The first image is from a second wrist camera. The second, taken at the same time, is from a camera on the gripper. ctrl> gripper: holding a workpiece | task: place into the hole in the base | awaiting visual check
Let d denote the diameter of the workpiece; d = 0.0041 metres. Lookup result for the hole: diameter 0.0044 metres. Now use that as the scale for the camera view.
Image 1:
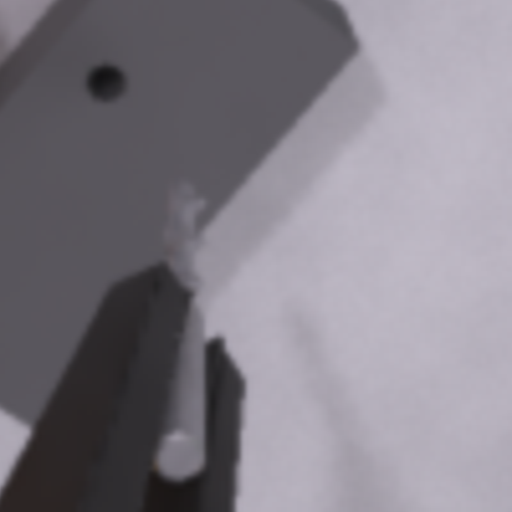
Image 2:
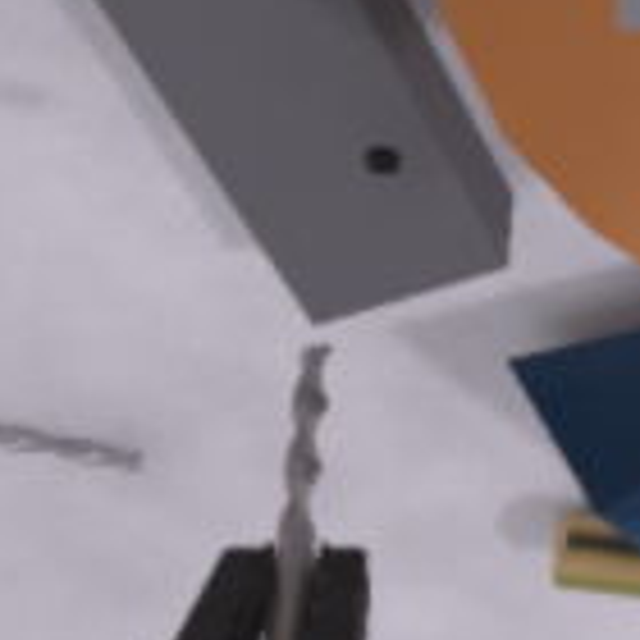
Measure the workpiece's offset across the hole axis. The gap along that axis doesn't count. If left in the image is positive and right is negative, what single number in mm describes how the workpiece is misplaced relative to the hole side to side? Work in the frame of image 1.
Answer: -6.9 mm
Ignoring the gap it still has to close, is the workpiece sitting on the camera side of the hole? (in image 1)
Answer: No
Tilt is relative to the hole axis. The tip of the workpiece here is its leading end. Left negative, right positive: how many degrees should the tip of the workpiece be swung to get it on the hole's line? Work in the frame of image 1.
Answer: -4°
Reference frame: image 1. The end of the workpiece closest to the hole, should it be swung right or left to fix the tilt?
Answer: It should be swung left.
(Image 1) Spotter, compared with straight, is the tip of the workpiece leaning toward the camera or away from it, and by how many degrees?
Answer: Away from the camera, 2°
